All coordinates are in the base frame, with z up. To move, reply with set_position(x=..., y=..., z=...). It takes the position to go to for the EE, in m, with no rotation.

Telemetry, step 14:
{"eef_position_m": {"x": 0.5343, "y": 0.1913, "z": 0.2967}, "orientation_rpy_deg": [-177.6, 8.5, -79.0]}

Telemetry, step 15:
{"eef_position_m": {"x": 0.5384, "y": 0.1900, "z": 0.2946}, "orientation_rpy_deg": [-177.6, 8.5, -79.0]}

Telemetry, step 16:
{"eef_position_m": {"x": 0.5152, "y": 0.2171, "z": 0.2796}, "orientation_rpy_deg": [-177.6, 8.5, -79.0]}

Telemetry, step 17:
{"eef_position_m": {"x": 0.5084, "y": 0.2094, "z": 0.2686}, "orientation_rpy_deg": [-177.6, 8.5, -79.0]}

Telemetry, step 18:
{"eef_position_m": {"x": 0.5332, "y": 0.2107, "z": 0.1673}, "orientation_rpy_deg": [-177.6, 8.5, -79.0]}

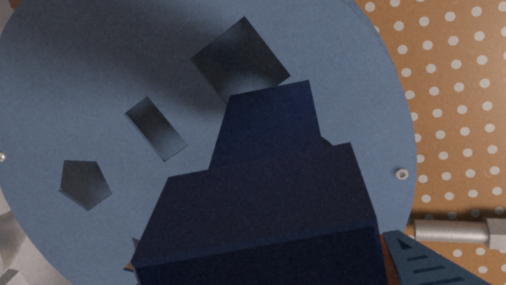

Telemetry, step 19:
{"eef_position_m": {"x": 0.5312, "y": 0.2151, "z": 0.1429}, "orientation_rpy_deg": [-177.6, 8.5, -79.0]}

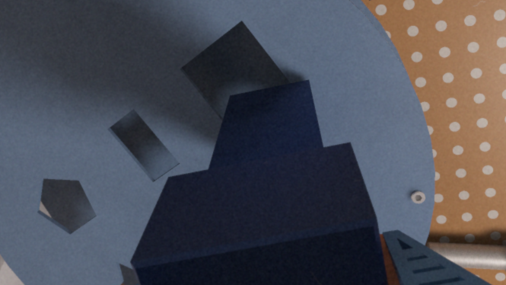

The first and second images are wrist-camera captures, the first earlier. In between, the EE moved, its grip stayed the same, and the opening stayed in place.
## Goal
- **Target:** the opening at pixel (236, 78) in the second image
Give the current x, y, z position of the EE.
{"x": 0.5312, "y": 0.2151, "z": 0.1429}
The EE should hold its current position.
set_position(x=0.5312, y=0.2151, z=0.1429)
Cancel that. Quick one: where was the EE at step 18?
{"x": 0.5332, "y": 0.2107, "z": 0.1673}
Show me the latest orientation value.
[-177.6, 8.5, -79.0]
